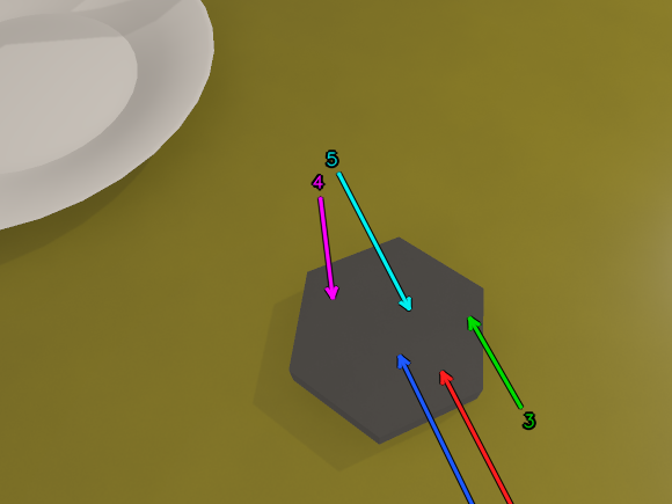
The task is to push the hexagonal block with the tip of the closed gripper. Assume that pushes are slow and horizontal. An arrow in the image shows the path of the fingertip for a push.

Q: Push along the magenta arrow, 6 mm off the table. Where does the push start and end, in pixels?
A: From [320, 198] to [332, 297]

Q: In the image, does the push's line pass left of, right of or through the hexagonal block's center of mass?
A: Left of it

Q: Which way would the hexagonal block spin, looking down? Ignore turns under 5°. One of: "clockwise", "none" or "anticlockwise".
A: anticlockwise
